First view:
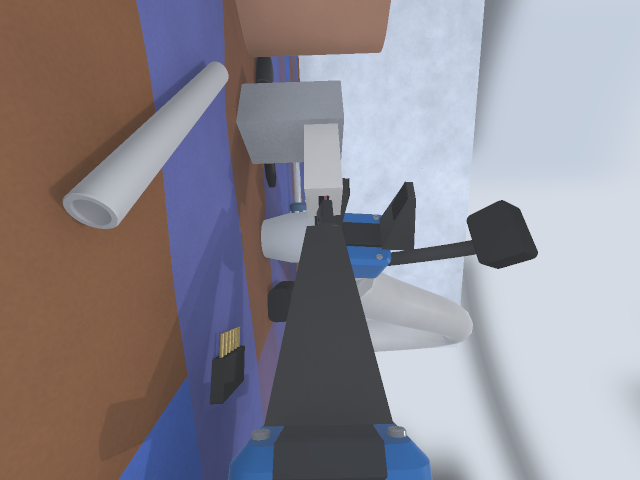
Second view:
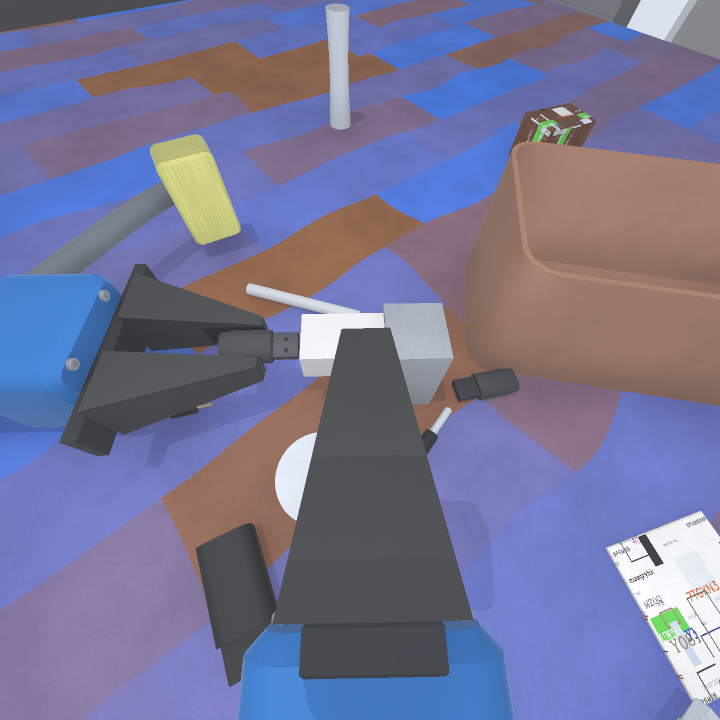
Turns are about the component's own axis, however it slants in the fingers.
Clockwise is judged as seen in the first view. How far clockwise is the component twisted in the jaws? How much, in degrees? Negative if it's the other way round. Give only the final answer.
16
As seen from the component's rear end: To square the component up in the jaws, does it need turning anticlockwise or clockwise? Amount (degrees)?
16 degrees anticlockwise
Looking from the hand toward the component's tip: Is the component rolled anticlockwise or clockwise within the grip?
Clockwise
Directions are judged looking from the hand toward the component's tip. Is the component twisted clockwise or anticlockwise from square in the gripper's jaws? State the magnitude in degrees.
16 degrees clockwise
